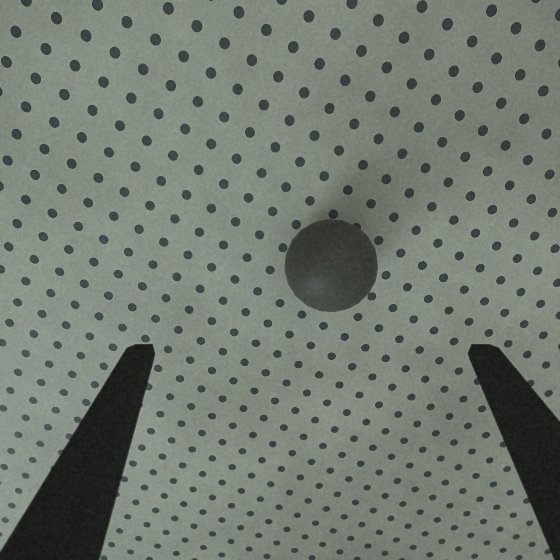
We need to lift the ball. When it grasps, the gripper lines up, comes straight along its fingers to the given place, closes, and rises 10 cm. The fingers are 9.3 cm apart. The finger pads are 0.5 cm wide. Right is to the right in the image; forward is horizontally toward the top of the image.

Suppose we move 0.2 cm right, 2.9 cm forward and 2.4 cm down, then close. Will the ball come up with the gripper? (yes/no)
no

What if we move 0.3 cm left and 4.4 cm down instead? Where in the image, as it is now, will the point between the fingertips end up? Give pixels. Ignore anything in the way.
(296, 297)

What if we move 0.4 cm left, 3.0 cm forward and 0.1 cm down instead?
(299, 248)

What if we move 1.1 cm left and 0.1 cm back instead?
(274, 351)
